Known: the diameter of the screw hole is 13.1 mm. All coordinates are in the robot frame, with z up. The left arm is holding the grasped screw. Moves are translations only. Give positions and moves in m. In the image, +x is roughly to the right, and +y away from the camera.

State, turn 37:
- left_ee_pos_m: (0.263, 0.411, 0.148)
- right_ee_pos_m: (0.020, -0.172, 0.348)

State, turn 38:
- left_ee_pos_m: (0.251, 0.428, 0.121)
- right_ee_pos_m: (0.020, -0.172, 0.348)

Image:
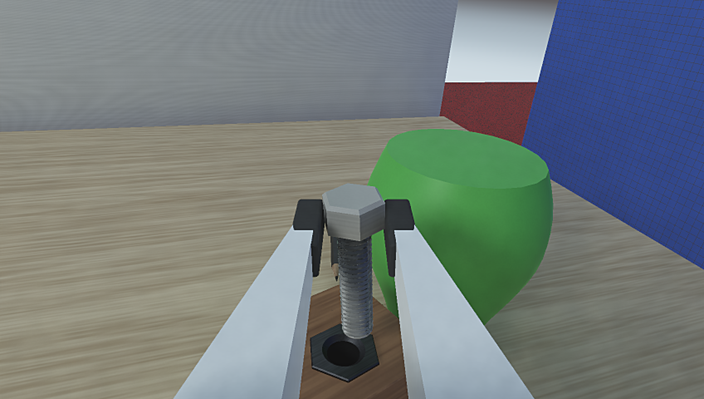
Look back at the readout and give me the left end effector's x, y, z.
(0.251, 0.428, 0.121)

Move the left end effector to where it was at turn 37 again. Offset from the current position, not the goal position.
(0.012, -0.017, 0.027)
